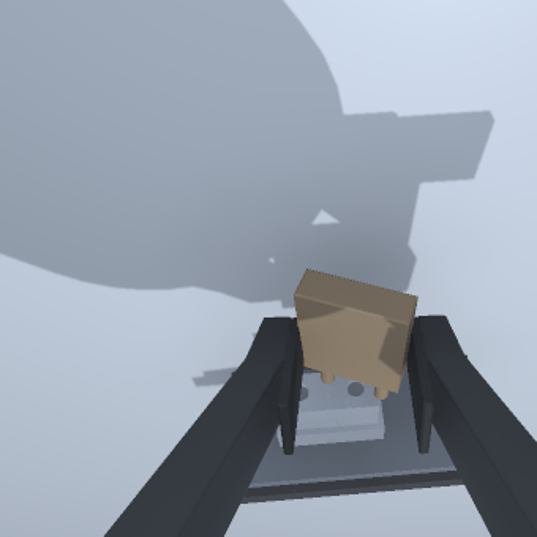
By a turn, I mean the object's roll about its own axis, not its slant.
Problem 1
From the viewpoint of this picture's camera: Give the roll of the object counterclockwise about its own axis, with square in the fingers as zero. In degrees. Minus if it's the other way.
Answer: -18.1
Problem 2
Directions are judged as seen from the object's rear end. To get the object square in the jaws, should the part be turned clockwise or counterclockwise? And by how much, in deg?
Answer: Counterclockwise, 18.1°
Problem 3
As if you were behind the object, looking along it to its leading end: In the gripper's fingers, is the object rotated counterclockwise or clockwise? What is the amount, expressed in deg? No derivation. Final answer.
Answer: Clockwise, 18.1°
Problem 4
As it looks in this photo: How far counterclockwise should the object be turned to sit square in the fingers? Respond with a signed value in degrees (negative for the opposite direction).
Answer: 18.1
